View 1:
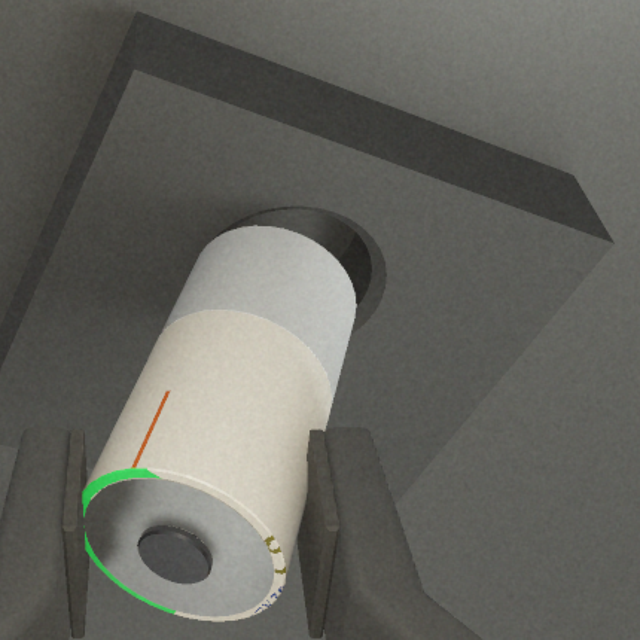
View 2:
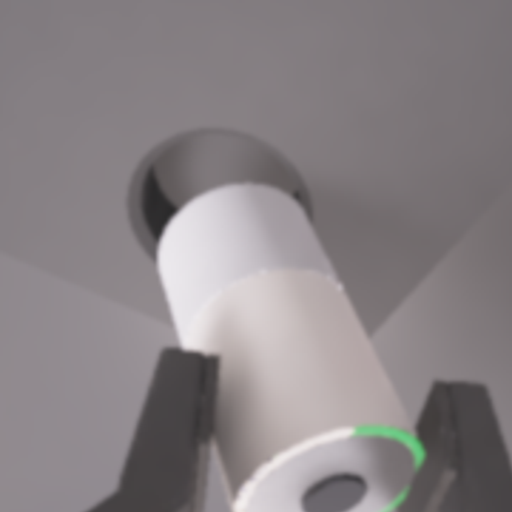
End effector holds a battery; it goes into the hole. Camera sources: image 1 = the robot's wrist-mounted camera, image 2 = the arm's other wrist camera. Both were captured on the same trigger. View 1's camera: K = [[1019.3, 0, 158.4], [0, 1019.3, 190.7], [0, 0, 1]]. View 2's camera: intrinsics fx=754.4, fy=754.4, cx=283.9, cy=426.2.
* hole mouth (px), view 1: [289, 284]
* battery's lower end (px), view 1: [273, 293]
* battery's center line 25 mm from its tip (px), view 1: [231, 403]
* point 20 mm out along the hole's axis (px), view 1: [303, 373]
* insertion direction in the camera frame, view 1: [0.00, -0.57, 0.82]
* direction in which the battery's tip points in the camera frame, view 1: [0.32, -0.52, 0.79]
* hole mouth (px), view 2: [220, 216]
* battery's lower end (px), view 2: [235, 250]
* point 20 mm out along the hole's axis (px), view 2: [209, 291]
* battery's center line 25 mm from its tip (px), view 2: [277, 355]
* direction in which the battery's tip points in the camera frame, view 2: [-0.29, -0.76, 0.58]
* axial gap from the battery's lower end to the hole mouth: 5.3 mm
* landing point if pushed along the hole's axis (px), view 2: [237, 232]
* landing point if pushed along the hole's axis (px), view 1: [270, 272]

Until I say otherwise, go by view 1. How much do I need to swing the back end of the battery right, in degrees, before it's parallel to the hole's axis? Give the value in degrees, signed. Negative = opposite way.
18

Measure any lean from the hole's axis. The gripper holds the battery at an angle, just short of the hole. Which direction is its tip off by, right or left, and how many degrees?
Right, 18 degrees

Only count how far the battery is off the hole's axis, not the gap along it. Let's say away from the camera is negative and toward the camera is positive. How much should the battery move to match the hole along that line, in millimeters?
-3.2 mm

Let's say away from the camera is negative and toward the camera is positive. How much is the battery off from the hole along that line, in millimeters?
+3.2 mm

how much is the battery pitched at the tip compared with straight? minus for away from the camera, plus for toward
-5°
